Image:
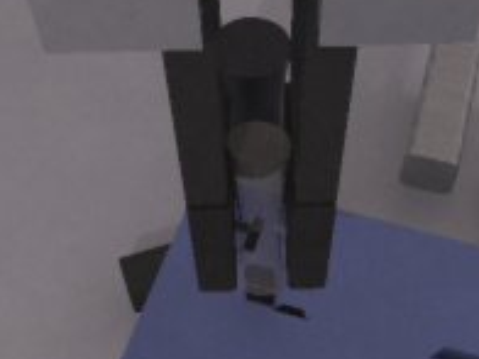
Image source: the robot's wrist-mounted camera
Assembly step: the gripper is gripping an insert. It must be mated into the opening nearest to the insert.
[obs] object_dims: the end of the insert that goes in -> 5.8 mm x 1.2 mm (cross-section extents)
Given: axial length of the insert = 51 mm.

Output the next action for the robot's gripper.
Shift the insert 6 mm to the right and 2 mm toward the viewer. Then slide it straight in.

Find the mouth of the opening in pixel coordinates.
[291, 310]

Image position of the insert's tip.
[261, 301]

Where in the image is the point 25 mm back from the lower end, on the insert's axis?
[260, 235]

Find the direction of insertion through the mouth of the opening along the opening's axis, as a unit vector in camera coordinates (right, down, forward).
[0.00, 0.50, 0.86]

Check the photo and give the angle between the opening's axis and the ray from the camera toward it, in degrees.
25.2

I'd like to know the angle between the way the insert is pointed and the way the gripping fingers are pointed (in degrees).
0.1

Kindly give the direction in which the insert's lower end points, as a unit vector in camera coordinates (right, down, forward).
[0.00, 0.50, 0.86]

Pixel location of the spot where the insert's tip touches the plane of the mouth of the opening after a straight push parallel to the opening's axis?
[261, 301]

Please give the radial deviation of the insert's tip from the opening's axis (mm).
6
